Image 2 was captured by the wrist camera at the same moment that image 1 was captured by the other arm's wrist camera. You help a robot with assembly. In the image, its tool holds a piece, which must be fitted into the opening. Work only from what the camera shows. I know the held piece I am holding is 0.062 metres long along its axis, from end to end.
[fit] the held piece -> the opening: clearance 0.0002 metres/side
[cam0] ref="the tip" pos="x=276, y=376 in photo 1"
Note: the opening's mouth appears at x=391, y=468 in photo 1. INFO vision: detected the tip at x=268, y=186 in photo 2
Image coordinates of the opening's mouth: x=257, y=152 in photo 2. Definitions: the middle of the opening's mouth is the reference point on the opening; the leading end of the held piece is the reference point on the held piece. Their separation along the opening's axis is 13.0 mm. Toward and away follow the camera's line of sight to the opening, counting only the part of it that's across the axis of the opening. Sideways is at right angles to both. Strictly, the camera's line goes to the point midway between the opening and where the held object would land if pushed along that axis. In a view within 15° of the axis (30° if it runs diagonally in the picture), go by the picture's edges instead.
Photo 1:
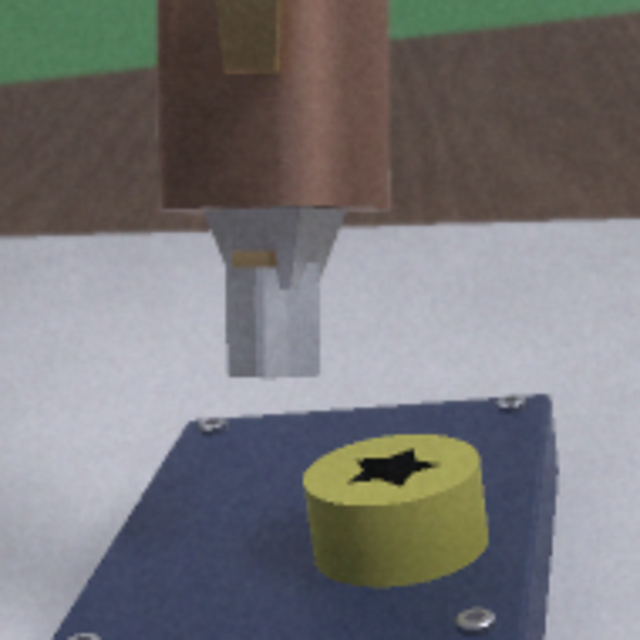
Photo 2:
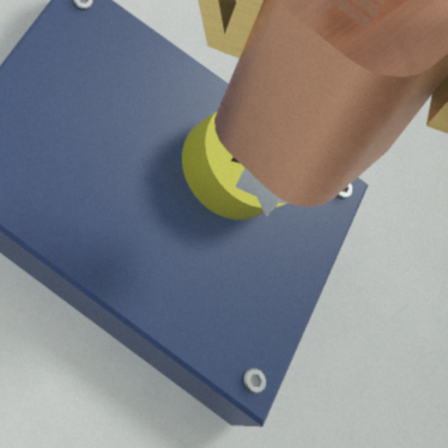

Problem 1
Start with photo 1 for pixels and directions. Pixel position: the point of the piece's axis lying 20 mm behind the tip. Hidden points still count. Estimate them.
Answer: x=275, y=208
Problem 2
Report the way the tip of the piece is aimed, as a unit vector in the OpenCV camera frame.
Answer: [0.01, 1.00, -0.01]
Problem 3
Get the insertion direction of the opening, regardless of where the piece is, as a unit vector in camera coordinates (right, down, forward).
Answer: [0.10, 0.95, 0.28]
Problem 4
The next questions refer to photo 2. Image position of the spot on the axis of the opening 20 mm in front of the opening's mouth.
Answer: x=316, y=118
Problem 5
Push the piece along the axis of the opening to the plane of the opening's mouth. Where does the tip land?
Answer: x=232, y=204
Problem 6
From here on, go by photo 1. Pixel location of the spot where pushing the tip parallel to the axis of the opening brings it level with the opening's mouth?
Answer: x=291, y=476
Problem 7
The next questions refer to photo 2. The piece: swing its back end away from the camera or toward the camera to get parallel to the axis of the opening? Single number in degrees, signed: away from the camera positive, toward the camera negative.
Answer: 5
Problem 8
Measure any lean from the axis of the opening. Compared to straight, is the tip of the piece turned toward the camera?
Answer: No
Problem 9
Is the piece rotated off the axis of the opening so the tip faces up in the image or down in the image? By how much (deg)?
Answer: down, 17°
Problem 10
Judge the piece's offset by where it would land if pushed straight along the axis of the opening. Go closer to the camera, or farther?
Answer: Farther.
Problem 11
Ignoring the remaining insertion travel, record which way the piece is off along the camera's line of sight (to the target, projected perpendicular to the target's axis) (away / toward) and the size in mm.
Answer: Toward, 10.5 mm
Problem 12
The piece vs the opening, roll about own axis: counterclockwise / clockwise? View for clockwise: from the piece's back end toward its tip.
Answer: clockwise
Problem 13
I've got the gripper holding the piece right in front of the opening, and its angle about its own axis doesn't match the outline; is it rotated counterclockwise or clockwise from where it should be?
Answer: It's rotated 20° clockwise from where it should be.
